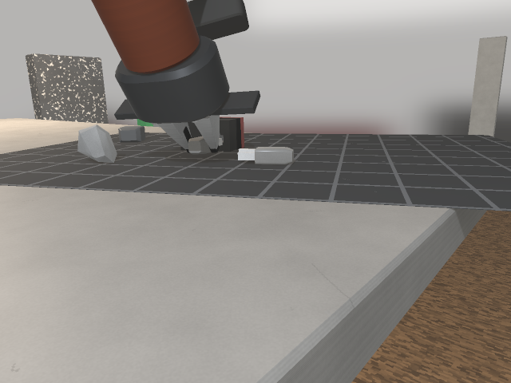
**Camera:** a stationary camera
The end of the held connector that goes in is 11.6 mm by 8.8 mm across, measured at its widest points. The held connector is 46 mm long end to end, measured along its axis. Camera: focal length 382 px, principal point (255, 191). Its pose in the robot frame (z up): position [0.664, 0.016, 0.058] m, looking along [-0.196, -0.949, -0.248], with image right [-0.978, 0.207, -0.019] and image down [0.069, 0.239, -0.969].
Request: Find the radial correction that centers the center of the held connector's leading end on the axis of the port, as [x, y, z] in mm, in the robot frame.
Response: [11.8, -7.4, -1.1]

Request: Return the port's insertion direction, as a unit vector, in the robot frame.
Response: [-0.53, -0.85, 0.00]

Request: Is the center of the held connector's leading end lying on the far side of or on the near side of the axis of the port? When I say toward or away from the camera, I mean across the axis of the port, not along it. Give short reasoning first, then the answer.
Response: Tip at (216, 141), port at (217, 138)
Gap along the axis ≈ 32.0 mm
Pushed straight in, it lands at (230, 137)
Its miss has a component of 12.2 px to the near side
Scale that way ≈ 0.88 px/mm
Offset = 12.2 / 0.88 = 13.9 mm
=> near side

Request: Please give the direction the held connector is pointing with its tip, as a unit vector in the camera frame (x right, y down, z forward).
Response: [0.30, -0.22, 0.93]
